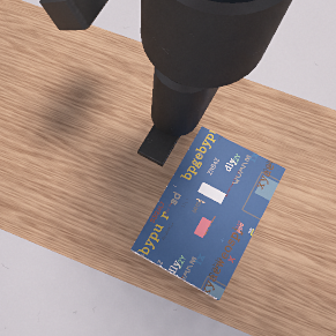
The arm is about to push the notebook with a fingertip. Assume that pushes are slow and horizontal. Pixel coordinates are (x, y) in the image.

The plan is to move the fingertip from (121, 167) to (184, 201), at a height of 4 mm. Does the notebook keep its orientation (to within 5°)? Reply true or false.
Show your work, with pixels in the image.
In the image, it goes mostly right.
The center of mass is at (209, 209).
The push's line passes through the center of mass.
Pushing right, through the center of mass, slides it with almost no turn.
Answer: true
